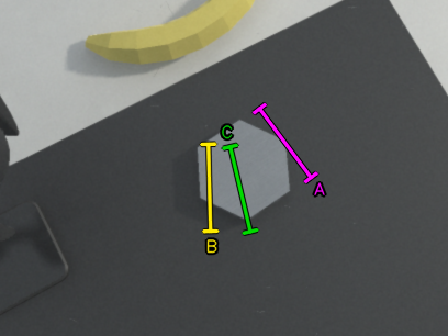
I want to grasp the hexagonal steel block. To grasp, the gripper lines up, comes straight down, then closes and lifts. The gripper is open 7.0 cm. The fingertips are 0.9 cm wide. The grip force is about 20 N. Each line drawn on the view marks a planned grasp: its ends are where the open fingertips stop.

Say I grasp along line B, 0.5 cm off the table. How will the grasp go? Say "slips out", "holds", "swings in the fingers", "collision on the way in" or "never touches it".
collision on the way in
